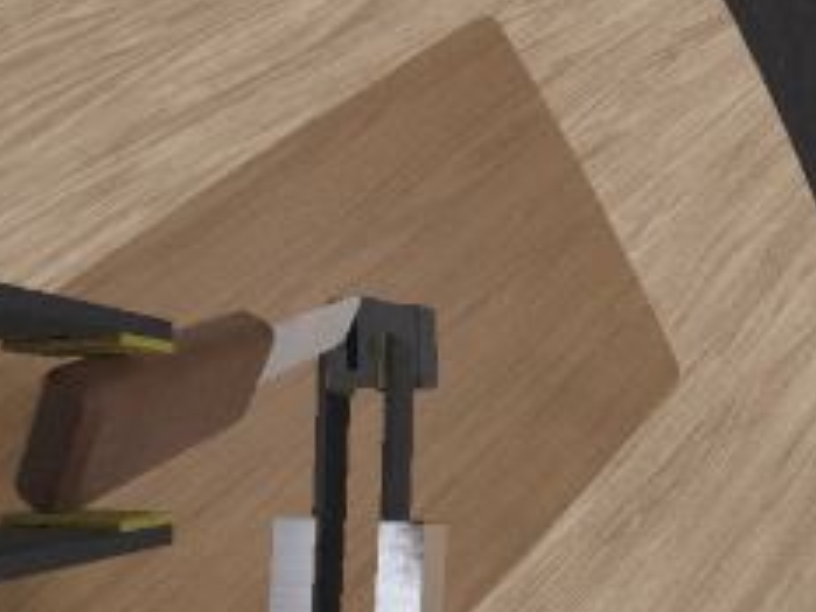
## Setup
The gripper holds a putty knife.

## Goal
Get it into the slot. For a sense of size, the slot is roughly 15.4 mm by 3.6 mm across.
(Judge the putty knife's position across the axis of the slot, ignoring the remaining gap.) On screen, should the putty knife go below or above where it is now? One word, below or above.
below
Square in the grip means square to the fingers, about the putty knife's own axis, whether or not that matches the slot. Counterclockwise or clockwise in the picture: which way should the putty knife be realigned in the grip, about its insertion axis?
counterclockwise
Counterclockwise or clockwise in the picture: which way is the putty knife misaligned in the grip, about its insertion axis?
clockwise
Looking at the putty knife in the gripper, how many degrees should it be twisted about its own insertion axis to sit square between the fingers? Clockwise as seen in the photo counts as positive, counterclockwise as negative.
-29.2°
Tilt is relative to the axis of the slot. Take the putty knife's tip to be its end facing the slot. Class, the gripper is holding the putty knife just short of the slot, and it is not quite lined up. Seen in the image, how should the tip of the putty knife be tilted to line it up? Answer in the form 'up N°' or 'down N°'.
down 10.7°
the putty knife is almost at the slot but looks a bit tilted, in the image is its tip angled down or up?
its tip is angled up.
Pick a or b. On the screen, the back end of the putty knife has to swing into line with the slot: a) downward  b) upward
b
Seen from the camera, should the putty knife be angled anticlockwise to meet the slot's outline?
Yes
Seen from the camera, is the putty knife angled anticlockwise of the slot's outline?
No
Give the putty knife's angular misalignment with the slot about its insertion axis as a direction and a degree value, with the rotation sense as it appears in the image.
clockwise 29.2 deg
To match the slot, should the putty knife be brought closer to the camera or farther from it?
Farther
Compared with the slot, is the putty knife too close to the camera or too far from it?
Too close
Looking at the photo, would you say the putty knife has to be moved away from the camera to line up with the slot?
Yes
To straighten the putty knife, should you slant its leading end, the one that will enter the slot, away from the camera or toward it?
toward
